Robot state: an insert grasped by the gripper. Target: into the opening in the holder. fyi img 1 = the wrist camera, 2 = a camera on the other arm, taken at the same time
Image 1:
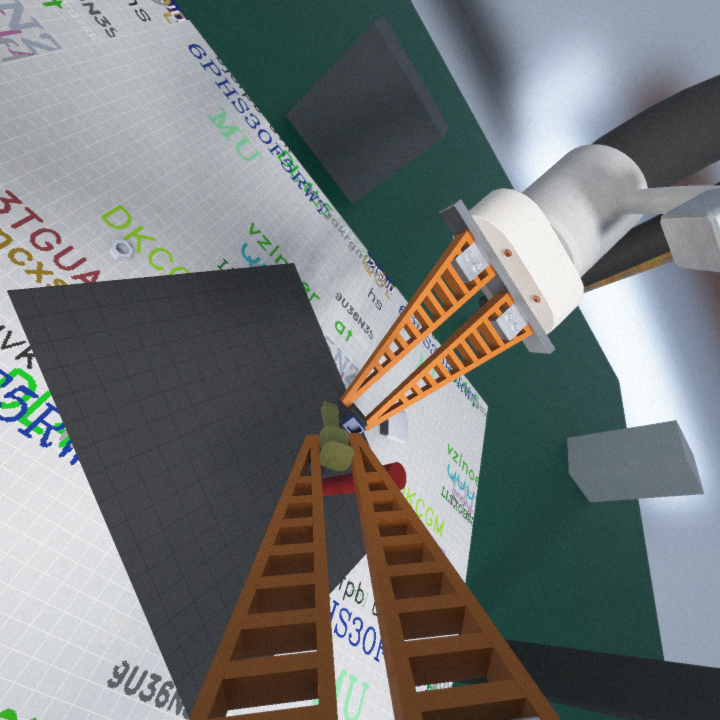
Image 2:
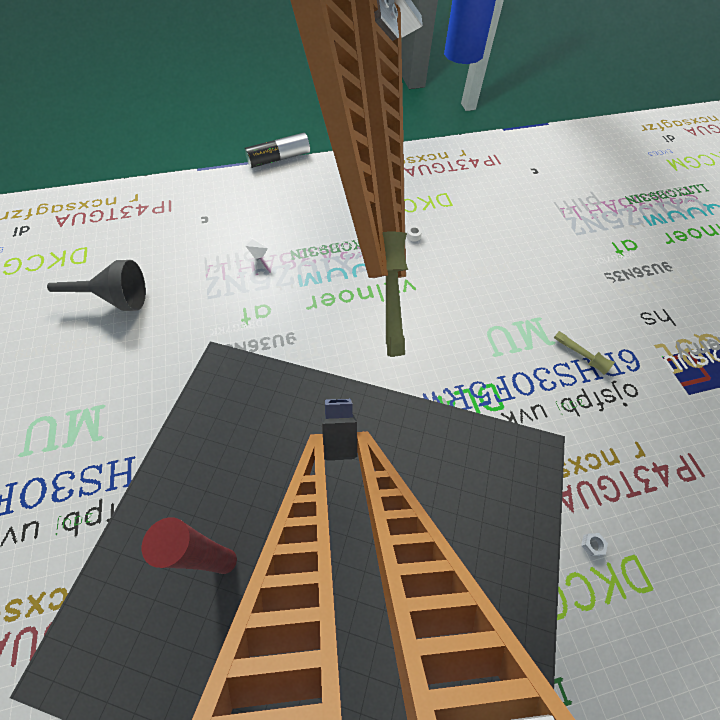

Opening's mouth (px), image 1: (353, 427)
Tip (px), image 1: (328, 406)
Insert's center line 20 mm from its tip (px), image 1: (331, 424)
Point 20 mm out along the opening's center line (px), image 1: (357, 444)
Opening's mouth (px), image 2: (338, 401)
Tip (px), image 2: (395, 355)
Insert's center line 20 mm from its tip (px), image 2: (393, 307)
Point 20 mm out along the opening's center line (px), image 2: (337, 353)
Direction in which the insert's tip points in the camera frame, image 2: [0.06, 0.99, 0.13]
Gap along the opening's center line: 18.4 mm
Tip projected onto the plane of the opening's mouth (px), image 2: (395, 399)
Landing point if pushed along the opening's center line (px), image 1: (327, 394)

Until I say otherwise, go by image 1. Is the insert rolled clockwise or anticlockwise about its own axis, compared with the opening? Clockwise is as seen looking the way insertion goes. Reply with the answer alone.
Anticlockwise

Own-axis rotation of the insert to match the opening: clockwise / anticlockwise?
Clockwise

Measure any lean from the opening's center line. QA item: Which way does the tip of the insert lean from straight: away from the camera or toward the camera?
The tip leans 2° toward the camera.

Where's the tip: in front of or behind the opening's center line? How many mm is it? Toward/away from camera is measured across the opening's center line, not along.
21.6 mm in front

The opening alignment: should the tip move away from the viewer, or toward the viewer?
Away
